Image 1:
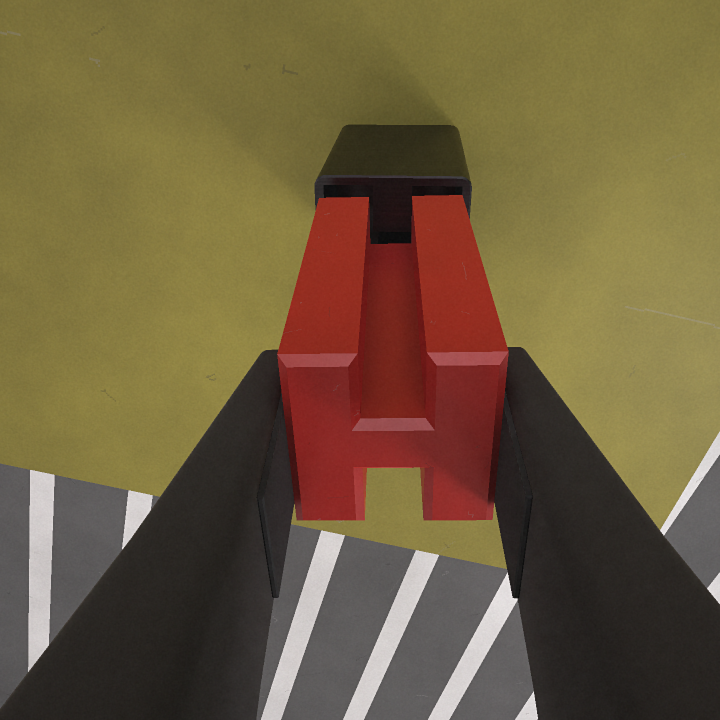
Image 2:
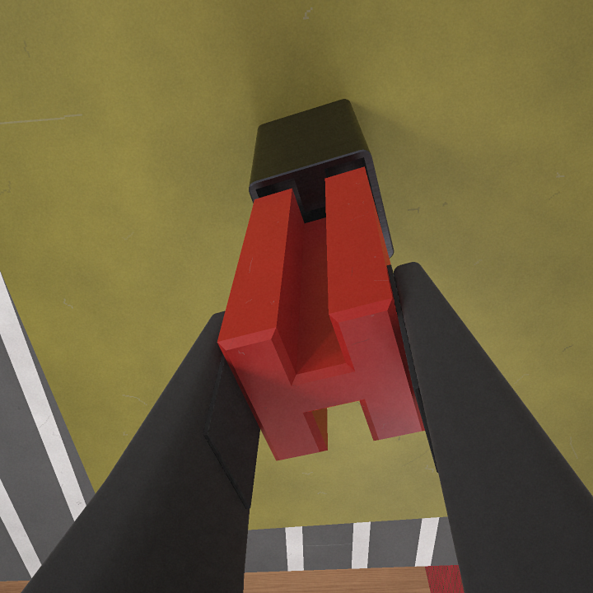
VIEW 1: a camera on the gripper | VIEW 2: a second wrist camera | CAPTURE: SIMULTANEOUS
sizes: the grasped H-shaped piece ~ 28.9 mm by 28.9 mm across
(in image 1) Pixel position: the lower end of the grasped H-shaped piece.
[391, 260]
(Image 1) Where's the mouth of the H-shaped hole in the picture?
[391, 251]
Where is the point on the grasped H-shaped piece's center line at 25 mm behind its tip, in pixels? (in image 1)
[391, 315]
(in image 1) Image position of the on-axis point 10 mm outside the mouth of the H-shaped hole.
[389, 268]
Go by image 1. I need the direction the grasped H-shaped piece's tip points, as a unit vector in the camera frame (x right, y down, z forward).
[0.03, -0.53, 0.85]
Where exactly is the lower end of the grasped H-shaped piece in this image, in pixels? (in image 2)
[324, 231]
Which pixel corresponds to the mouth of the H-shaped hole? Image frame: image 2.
[324, 222]
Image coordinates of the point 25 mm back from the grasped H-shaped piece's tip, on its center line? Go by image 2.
[325, 278]
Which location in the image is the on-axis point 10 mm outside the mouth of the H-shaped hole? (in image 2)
[326, 239]
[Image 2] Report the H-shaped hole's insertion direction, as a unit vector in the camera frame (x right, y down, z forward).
[-0.02, -0.54, 0.84]
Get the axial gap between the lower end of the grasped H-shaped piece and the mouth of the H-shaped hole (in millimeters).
5.4
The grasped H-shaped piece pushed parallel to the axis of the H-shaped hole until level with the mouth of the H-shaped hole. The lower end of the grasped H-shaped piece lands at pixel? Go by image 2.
[323, 222]
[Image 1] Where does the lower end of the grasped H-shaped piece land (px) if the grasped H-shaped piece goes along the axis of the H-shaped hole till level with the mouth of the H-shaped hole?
[392, 251]
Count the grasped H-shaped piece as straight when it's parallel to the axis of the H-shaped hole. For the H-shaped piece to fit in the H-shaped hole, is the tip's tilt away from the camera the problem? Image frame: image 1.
No
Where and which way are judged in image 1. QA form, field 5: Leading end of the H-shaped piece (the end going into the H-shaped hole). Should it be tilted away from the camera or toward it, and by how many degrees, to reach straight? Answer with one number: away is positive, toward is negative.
2°
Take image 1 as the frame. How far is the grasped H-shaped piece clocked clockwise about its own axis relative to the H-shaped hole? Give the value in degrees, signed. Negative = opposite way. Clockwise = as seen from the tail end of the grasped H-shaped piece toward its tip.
-1
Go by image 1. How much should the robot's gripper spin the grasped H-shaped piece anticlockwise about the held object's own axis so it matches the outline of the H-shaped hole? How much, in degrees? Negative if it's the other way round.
-1
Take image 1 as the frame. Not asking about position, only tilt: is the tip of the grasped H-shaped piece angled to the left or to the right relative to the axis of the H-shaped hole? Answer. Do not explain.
Left
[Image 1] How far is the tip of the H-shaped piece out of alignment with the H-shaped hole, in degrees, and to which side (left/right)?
3 degrees, left
